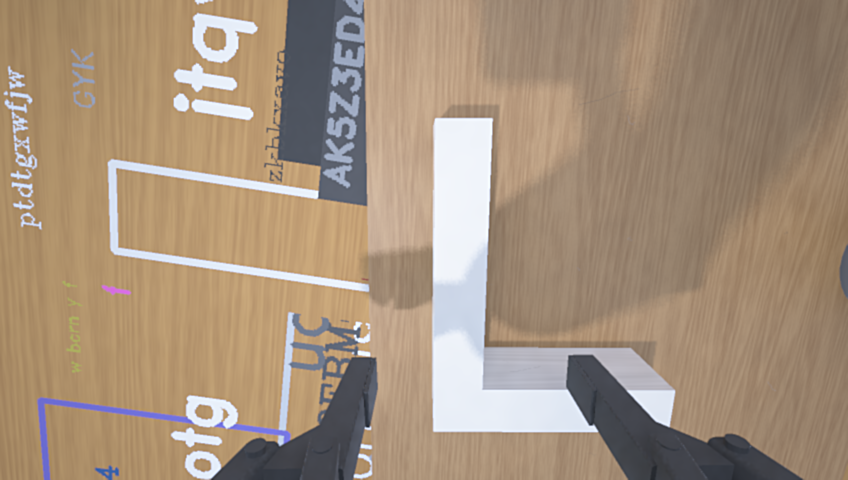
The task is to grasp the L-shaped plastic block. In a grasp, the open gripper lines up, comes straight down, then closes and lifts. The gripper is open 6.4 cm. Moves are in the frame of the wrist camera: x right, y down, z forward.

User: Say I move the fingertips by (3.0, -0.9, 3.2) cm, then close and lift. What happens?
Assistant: A finger hits the L-shaped plastic block on the way in.

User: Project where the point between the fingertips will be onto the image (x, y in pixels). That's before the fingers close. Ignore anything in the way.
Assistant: (532, 324)

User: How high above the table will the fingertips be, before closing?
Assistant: 1.9 cm
